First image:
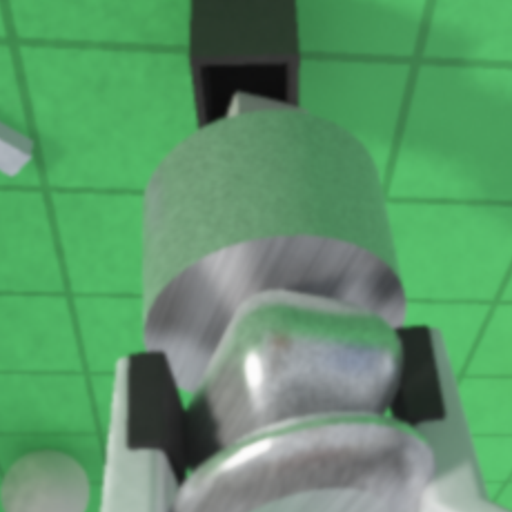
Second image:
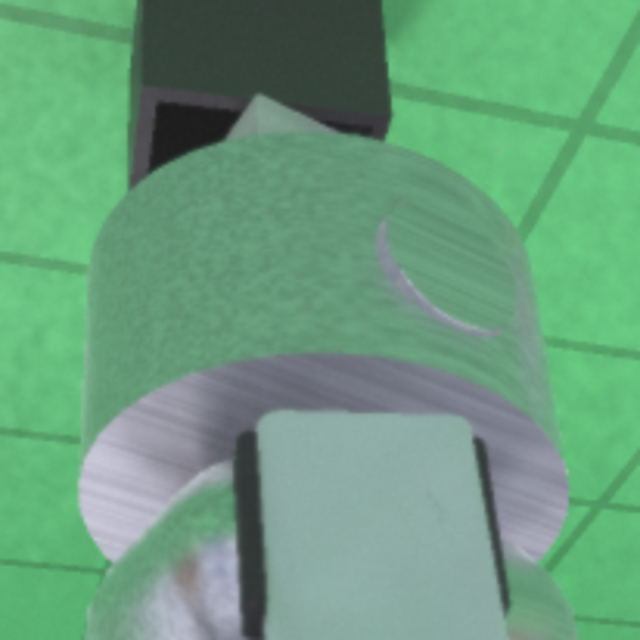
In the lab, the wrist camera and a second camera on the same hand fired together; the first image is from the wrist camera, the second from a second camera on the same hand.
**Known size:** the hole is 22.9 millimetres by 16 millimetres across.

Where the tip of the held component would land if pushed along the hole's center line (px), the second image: (306, 169)
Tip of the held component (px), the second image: (306, 174)
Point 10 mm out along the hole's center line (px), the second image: (257, 238)
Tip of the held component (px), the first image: (253, 140)
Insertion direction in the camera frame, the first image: [-0.05, -0.85, 0.52]
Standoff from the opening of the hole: 0.8 mm
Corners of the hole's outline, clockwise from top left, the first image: (199, 65), (290, 62), (290, 159), (210, 162)
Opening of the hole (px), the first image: (248, 115)

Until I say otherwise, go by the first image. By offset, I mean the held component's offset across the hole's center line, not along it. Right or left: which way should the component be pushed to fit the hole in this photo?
It should be pushed to the left.

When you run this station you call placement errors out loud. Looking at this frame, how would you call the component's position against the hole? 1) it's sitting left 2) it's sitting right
2
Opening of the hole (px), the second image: (255, 169)
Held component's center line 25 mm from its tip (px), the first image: (265, 238)

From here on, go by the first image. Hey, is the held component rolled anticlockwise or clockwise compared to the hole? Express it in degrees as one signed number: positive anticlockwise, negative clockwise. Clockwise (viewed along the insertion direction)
-21

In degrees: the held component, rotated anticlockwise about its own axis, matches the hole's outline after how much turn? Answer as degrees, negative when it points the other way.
21
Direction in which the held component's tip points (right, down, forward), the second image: [-0.06, -0.84, 0.53]
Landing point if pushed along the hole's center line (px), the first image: (253, 137)

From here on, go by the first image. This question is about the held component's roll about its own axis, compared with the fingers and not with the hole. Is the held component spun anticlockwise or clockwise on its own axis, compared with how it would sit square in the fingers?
Clockwise

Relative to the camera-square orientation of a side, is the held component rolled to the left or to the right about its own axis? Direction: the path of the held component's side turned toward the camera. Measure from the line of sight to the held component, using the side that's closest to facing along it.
Right
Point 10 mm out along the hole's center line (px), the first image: (248, 153)
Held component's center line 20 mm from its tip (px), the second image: (315, 309)

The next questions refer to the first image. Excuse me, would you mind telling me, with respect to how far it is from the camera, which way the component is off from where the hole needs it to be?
Too far from the camera
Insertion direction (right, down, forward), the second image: [-0.06, -0.88, 0.48]

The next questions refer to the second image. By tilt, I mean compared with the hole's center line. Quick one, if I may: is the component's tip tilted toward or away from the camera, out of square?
Away

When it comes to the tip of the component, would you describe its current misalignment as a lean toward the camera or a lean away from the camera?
Away

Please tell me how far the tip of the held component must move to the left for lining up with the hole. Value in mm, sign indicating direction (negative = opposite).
5.6

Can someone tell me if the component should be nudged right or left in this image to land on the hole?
It should be nudged left.
